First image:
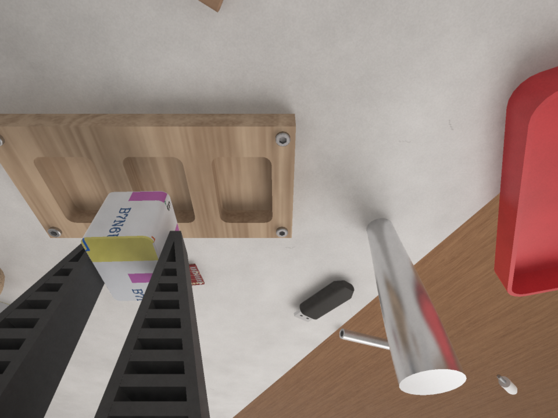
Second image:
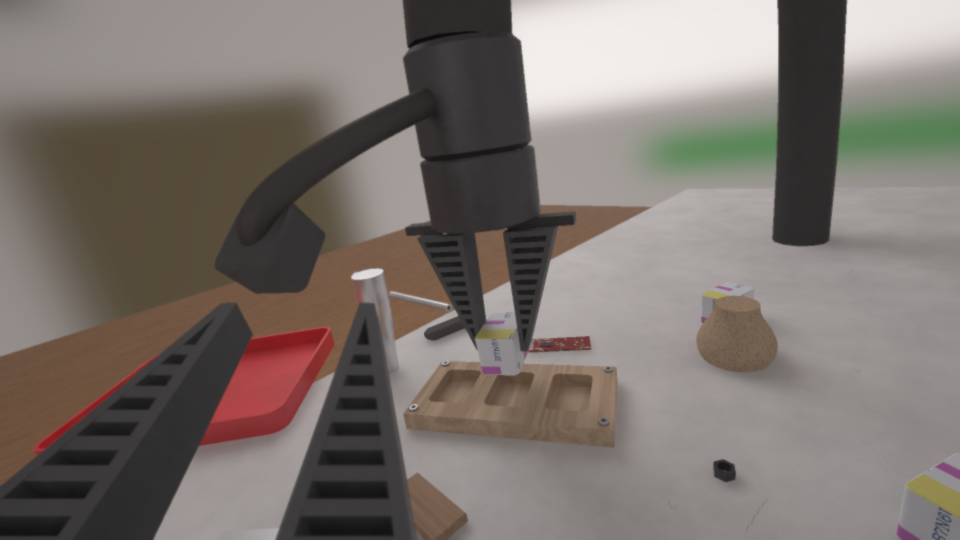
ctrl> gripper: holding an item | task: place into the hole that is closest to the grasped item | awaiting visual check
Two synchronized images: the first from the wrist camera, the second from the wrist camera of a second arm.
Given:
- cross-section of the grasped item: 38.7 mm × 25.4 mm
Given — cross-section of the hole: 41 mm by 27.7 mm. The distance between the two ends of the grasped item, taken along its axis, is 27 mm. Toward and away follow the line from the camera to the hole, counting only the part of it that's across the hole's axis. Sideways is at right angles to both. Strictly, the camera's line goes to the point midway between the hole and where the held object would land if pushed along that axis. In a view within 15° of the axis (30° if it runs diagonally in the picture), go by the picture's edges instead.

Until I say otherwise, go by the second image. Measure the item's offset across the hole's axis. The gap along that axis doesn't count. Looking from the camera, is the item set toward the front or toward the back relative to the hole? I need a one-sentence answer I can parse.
It is set toward the back.
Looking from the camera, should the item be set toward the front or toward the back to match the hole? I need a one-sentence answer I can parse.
It should be set toward the front.
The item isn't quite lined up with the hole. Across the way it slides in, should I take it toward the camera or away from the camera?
toward
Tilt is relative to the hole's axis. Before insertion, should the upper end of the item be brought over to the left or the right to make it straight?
right
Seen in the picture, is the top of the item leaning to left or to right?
left
